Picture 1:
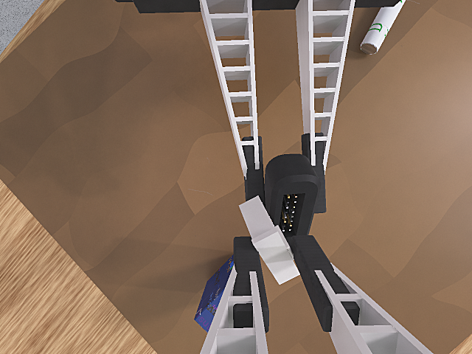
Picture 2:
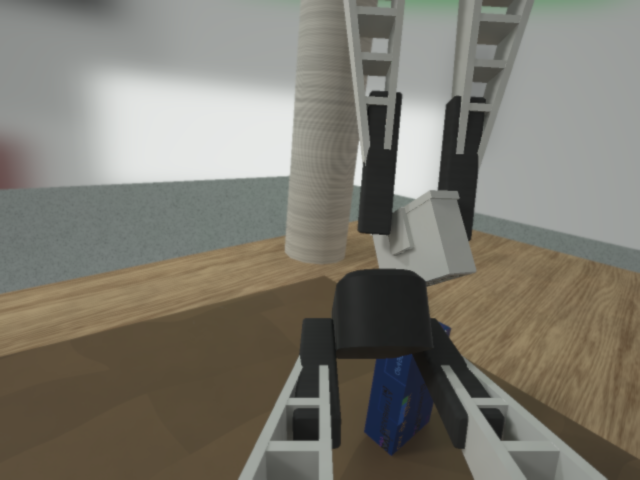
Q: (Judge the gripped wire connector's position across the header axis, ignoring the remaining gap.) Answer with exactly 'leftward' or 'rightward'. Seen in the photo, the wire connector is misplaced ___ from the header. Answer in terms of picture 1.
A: leftward
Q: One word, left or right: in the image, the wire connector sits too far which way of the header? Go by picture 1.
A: left
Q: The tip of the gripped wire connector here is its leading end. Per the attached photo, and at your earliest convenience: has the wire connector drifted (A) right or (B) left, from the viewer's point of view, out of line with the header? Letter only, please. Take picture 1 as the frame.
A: B
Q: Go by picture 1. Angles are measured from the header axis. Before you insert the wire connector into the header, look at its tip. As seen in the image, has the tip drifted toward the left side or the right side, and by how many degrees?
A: The left side, 10 degrees
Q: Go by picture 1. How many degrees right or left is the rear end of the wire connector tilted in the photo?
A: 10° right.
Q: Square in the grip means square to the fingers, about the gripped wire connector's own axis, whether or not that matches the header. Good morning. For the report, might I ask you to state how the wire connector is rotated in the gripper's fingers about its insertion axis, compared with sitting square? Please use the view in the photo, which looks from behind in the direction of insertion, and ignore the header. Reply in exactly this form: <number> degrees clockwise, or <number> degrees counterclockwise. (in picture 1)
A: 23 degrees counterclockwise
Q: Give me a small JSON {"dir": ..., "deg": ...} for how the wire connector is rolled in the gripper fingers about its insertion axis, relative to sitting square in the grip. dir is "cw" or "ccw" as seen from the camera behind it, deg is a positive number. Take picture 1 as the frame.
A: {"dir": "ccw", "deg": 23}
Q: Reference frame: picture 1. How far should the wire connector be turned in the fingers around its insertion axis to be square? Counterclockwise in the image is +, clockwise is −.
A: -23°
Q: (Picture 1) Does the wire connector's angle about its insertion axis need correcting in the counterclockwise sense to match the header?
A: No.
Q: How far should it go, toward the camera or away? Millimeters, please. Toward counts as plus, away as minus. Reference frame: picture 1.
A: -3.9 mm
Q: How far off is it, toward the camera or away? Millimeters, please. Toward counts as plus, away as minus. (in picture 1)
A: +3.9 mm
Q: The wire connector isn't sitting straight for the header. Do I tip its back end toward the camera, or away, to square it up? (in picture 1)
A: Away
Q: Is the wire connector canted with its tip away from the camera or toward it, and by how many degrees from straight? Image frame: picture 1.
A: Tip away from the camera, 3°
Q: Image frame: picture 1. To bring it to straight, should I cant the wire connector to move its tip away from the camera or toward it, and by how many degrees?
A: Tip toward the camera, 3°
